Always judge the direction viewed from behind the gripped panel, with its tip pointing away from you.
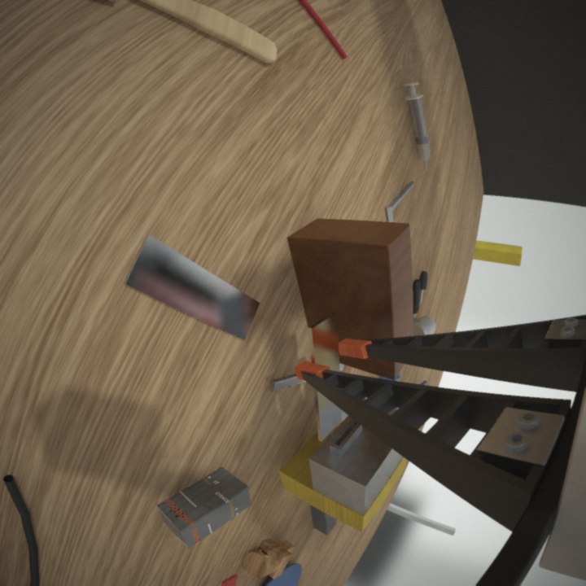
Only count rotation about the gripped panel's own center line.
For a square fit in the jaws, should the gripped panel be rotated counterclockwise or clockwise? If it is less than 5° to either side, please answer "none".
clockwise
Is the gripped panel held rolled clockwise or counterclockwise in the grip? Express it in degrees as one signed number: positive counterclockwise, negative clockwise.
14.0
